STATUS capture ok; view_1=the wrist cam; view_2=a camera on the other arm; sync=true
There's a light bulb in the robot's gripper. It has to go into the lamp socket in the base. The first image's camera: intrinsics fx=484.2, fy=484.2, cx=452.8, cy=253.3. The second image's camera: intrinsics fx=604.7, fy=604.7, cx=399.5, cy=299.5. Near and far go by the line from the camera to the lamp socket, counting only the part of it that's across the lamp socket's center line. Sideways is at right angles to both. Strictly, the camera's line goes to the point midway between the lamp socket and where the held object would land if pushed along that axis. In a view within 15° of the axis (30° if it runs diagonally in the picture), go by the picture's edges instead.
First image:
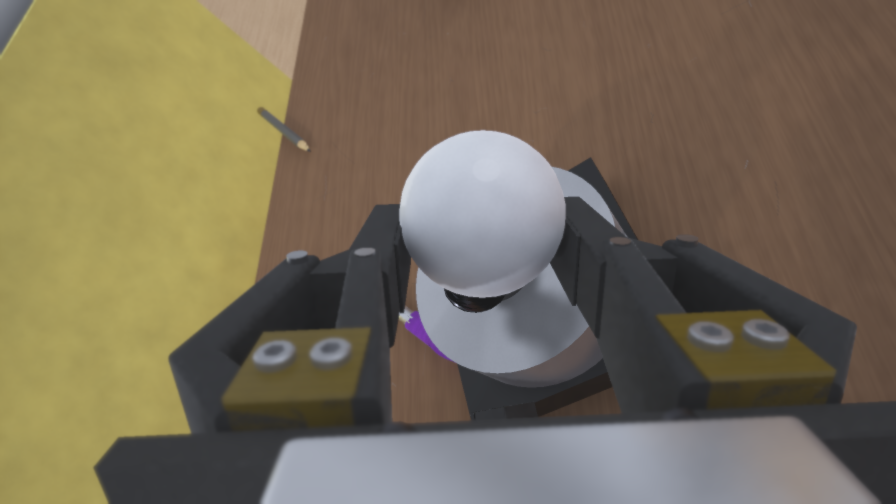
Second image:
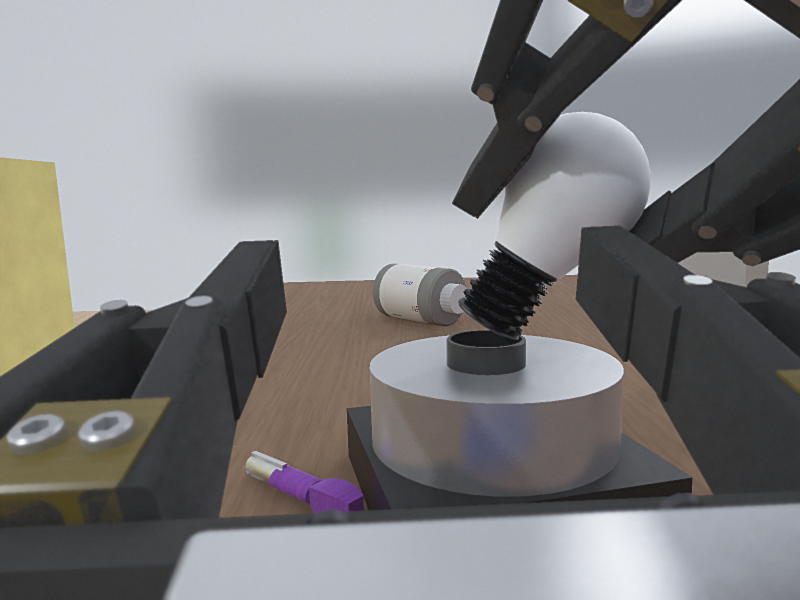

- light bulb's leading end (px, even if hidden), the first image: (475, 282)
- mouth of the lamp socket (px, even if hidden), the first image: (488, 259)
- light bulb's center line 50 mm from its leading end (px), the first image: (480, 223)
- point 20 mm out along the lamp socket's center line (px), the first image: (463, 240)
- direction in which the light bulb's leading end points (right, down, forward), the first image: [0.01, 0.40, 0.92]
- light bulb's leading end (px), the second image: (486, 320)
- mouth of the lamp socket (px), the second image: (485, 338)
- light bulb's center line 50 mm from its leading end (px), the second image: (566, 197)
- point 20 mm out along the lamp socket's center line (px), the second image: (485, 286)
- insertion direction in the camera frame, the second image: [0.03, 0.98, 0.17]
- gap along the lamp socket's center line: 9.7 mm
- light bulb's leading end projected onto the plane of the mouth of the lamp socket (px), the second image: (487, 347)
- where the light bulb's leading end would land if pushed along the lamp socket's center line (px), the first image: (487, 290)
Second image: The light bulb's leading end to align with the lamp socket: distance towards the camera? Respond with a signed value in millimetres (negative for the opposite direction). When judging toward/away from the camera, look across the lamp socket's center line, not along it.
-13.6
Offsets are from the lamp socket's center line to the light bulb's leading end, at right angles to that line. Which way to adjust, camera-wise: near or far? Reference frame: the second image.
Far.
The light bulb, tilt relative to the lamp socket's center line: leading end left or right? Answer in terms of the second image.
left
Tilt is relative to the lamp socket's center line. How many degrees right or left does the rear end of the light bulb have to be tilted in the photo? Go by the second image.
32° left.
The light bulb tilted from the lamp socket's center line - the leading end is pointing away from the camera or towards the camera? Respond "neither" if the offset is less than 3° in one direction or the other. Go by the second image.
neither
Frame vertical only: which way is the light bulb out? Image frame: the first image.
Toward the bottom
